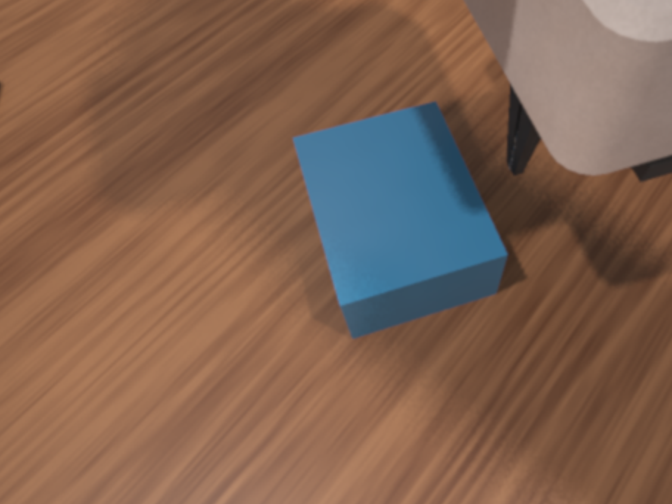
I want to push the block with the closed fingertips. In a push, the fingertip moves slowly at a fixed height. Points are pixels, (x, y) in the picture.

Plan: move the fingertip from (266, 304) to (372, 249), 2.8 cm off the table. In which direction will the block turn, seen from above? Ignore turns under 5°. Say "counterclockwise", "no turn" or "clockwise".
counterclockwise
